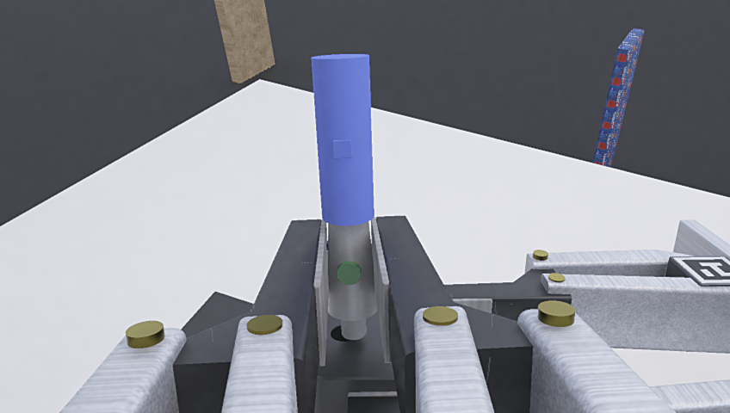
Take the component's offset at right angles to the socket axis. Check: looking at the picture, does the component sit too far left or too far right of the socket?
Too far right
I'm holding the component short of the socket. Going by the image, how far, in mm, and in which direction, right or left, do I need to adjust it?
2 mm, left
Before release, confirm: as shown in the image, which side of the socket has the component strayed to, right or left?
Right
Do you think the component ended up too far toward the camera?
Yes
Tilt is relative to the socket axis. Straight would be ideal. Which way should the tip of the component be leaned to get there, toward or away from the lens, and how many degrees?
Away from the lens, 2°
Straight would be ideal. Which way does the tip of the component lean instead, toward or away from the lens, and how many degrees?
Toward the lens, 2°
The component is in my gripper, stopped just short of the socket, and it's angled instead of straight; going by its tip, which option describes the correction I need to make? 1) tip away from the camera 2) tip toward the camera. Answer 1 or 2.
1
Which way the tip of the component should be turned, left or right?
It should be turned to the left.
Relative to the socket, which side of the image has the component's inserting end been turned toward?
Right
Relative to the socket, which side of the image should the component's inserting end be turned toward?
Left
